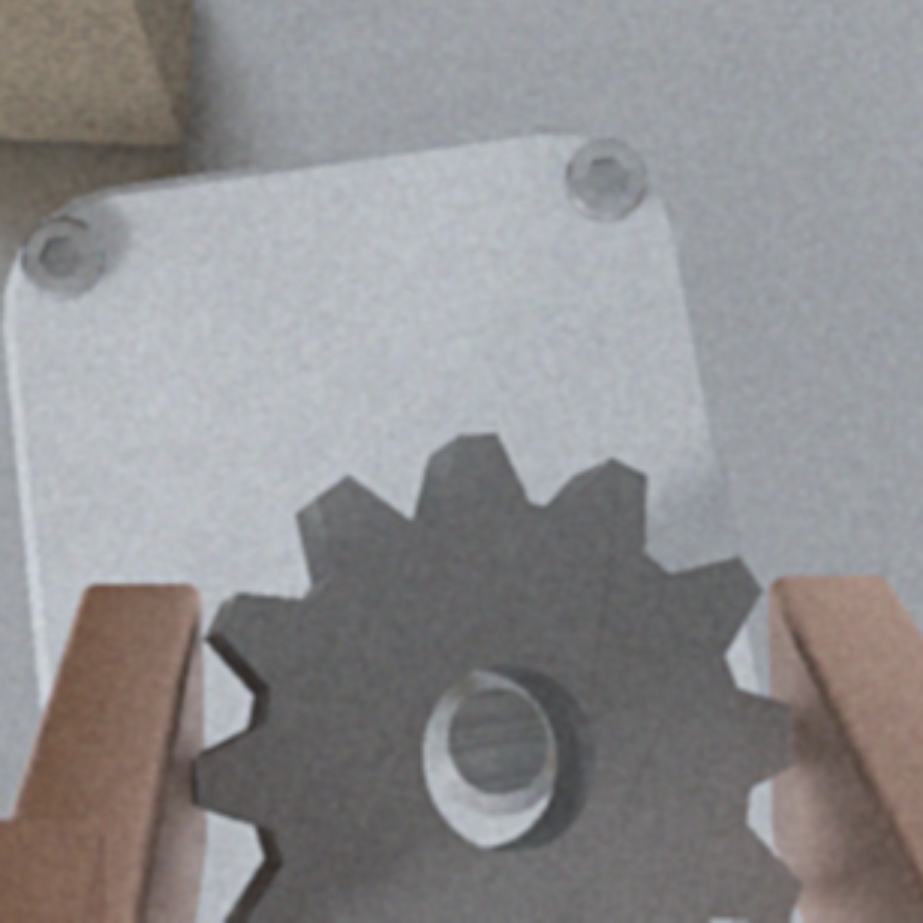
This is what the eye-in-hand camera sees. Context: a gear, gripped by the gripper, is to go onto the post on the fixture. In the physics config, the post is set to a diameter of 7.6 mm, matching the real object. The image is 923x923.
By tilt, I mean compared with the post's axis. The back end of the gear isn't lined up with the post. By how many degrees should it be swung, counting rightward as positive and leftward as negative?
-8.6°

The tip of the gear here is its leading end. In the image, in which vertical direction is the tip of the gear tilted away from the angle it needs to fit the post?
Down

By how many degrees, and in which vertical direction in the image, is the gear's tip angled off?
2.5° down

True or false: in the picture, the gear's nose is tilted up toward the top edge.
False

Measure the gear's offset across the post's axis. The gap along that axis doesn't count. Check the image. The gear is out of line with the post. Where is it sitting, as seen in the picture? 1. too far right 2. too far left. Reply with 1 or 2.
2

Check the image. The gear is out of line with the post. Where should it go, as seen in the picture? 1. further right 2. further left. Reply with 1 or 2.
1

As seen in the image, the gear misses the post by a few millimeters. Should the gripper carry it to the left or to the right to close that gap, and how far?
To the right, 1.6 mm
